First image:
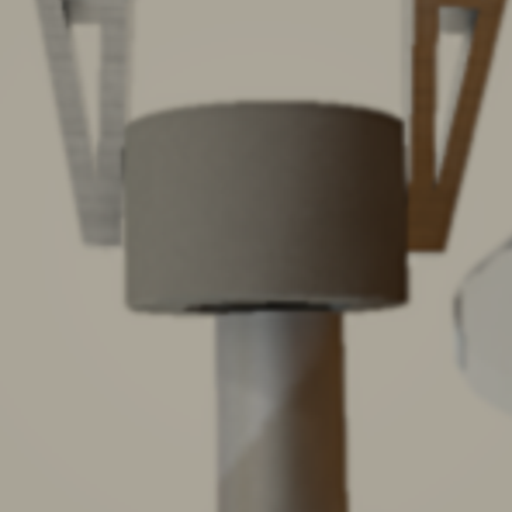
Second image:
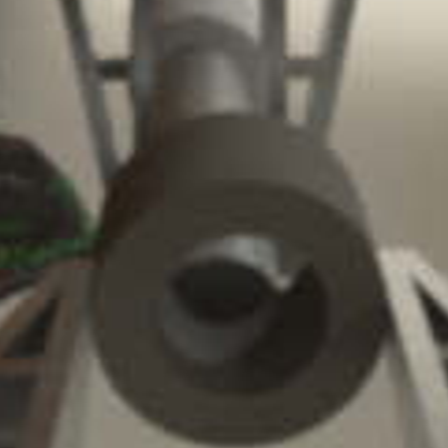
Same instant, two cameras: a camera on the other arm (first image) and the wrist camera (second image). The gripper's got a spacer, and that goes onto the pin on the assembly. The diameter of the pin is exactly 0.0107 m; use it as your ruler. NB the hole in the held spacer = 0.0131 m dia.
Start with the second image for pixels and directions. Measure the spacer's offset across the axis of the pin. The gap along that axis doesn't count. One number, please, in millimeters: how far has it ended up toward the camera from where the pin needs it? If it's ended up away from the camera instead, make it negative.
+7.3 mm
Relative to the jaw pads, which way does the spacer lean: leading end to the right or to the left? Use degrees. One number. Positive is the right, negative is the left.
-2
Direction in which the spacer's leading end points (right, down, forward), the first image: [0.02, 0.99, -0.11]
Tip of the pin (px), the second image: (219, 315)
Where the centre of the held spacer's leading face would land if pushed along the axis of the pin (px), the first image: (267, 309)
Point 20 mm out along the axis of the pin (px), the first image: (274, 77)
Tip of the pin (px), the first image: (279, 315)
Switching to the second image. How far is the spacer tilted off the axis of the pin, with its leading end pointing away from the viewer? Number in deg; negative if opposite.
0
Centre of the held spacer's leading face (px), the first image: (267, 307)
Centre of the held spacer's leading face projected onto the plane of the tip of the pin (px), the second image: (231, 234)
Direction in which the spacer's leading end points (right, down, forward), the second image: [-0.05, -0.29, 0.96]
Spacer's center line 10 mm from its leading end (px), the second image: (237, 292)
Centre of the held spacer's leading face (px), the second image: (231, 234)
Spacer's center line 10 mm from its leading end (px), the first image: (265, 179)
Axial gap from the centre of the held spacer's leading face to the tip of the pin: 0.1 mm
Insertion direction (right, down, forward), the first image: [0.02, 0.99, -0.11]
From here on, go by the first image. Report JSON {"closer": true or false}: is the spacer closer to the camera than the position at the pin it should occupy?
{"closer": true}
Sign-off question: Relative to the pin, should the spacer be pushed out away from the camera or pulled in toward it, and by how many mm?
Out away from the camera, 7.4 mm
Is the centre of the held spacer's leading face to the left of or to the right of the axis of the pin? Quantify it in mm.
0.9 mm left
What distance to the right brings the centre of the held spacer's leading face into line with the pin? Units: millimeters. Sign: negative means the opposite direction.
0.9
